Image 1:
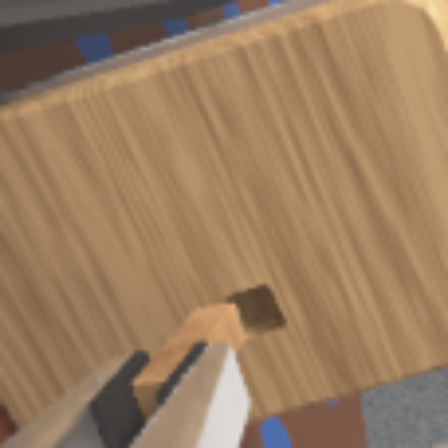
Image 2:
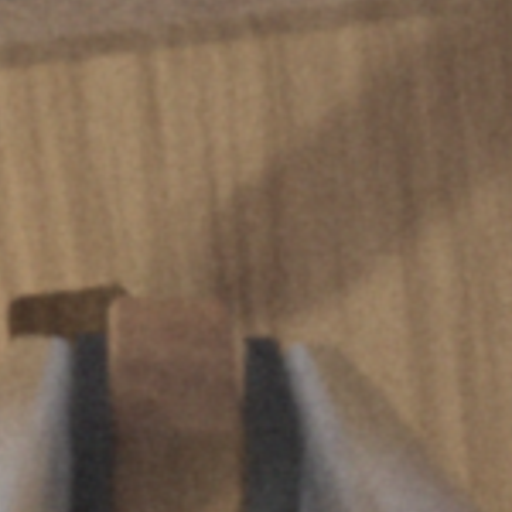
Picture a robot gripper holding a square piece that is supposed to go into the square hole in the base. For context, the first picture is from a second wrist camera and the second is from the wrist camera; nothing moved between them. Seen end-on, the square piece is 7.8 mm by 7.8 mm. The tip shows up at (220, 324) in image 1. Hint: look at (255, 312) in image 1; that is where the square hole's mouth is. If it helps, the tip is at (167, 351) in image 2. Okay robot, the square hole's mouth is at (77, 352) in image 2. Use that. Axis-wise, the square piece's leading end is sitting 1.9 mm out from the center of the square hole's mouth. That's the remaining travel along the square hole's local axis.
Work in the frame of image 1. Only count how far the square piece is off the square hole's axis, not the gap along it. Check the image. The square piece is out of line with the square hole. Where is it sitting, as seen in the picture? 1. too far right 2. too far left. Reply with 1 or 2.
2
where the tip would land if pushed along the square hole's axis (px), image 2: (167, 344)
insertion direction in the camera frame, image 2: [0.01, -0.13, 0.99]
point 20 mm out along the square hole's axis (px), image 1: (225, 354)
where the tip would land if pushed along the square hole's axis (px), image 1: (223, 320)

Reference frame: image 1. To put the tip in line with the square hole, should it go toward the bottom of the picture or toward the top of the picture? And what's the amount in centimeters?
0.16 cm up

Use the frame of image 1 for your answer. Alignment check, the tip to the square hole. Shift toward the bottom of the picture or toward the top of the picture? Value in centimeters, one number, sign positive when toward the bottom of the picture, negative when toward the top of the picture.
-0.16

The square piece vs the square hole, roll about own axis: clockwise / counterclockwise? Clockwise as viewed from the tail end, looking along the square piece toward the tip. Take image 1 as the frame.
clockwise
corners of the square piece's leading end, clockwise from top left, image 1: (196, 309), (233, 304), (244, 338), (207, 344)
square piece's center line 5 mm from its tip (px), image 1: (213, 334)
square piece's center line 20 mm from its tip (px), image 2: (173, 434)
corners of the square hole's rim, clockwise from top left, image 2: (4, 297), (133, 281), (148, 406), (21, 422)
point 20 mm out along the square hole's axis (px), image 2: (73, 433)

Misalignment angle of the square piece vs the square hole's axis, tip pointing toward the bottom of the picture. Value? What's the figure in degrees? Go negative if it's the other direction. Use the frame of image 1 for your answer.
0

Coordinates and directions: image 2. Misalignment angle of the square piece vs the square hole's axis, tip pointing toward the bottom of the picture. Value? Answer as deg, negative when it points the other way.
0
